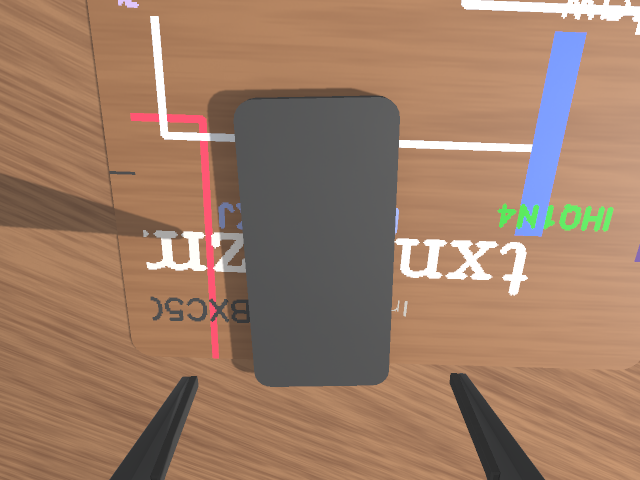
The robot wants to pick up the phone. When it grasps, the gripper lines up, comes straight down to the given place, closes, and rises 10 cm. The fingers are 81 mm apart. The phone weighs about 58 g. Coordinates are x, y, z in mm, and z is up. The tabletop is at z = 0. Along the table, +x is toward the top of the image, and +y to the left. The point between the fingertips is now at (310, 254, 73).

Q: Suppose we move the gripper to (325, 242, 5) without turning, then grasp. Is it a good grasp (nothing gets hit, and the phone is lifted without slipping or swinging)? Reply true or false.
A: false
